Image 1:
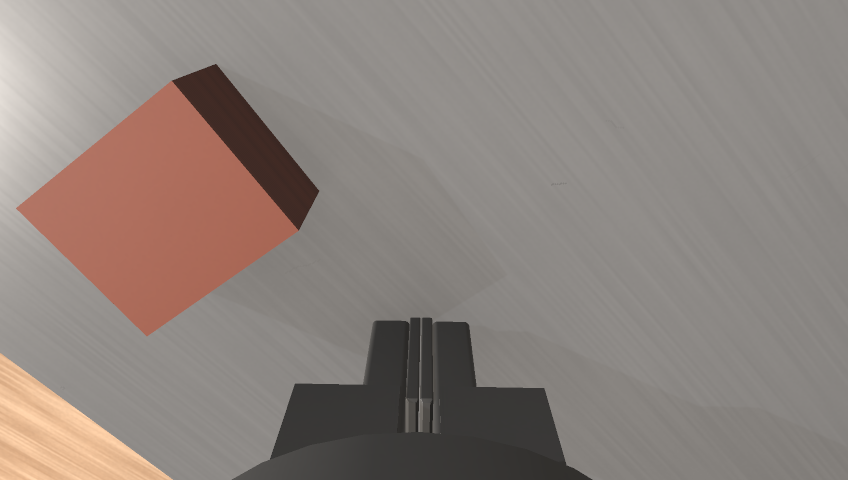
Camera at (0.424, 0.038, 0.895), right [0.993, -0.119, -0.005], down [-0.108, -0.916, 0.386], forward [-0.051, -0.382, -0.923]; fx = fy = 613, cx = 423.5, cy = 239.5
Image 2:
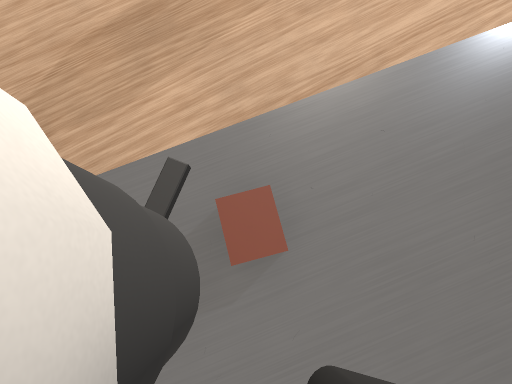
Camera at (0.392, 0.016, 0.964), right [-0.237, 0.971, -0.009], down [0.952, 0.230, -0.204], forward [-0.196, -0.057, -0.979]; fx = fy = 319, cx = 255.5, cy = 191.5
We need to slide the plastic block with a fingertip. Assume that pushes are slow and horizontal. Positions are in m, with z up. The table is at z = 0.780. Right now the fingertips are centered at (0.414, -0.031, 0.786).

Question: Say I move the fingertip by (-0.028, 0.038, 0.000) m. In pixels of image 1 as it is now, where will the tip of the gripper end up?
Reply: (249, 192)

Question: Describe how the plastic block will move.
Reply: It slides, and turns counterclockwise by about 15° (seen from above).

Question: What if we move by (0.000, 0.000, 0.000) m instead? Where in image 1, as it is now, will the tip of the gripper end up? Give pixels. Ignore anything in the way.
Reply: (420, 349)
